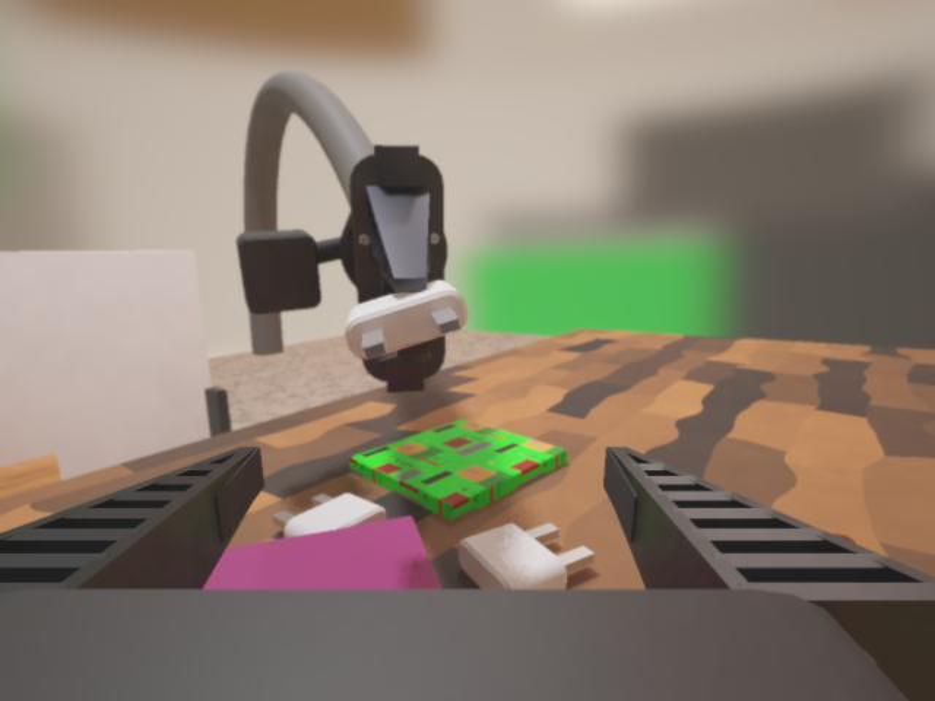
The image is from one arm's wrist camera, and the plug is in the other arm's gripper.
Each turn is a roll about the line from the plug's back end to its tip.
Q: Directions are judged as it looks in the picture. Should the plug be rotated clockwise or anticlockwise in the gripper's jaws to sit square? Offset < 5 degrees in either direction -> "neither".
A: Clockwise
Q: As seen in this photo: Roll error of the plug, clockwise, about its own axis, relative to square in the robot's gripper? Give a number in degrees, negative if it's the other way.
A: -15
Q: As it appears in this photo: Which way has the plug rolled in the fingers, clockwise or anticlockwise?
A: Anticlockwise
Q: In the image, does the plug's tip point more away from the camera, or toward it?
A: Toward
